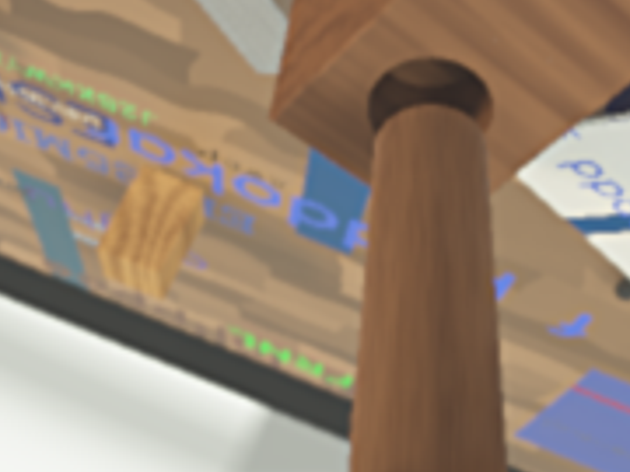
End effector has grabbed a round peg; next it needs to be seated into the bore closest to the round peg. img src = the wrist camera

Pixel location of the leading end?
(430, 151)
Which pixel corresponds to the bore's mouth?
(430, 109)
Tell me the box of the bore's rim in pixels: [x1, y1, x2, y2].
[366, 57, 493, 158]
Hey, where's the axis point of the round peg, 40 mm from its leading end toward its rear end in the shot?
(428, 397)
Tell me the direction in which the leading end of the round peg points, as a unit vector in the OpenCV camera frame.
[0.01, -0.51, 0.86]
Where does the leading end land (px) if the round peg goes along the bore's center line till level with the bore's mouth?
(430, 109)
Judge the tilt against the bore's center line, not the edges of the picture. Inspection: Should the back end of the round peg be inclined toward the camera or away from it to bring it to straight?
The back end should be inclined 2° away from the camera.
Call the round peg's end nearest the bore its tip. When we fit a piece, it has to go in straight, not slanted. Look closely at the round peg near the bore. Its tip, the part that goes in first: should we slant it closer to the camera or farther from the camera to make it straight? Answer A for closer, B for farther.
A
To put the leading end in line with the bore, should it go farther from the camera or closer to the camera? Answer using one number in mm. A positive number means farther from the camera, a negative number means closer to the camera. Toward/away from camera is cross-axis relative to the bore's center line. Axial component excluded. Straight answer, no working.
0.1
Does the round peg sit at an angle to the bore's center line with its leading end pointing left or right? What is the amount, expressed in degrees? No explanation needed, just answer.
0°
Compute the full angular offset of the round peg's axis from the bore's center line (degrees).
2°
